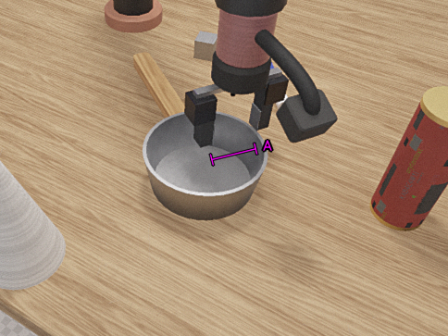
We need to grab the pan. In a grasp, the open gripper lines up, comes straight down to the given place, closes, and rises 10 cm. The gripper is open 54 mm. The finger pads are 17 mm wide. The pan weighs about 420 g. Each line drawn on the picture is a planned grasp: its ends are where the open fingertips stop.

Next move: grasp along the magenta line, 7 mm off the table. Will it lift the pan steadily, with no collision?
No
